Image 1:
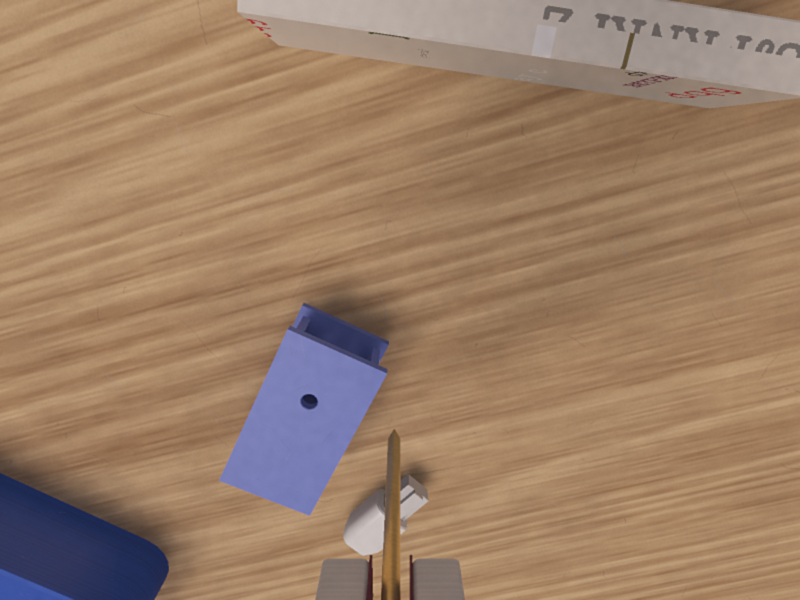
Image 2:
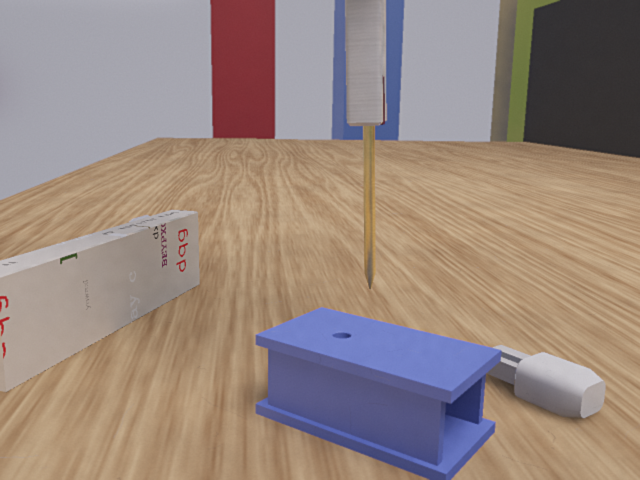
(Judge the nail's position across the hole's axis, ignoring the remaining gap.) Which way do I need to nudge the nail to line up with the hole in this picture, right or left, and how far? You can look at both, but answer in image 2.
Left, 8.9 mm
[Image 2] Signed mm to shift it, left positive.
8.9 mm
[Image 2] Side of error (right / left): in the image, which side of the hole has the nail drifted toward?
Right
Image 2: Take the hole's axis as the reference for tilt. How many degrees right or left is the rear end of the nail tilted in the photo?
2° left.
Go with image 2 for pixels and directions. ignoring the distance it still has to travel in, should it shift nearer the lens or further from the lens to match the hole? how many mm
nearer the lens, 28.3 mm
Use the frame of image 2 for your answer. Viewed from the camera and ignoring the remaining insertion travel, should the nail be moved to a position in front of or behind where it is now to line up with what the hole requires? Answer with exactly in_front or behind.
in_front
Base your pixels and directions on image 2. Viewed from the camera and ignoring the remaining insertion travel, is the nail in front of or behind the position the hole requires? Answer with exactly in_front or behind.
behind
